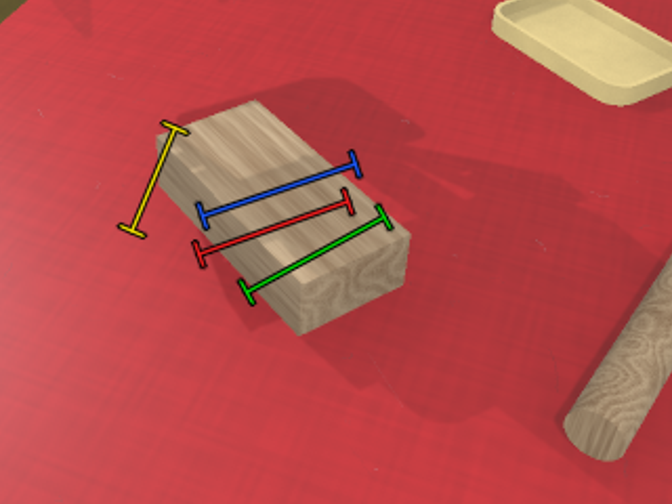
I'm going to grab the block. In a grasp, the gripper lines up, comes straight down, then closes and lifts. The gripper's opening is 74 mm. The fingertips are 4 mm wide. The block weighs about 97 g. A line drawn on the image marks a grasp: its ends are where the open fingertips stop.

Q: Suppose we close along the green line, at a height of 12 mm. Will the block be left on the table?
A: No.
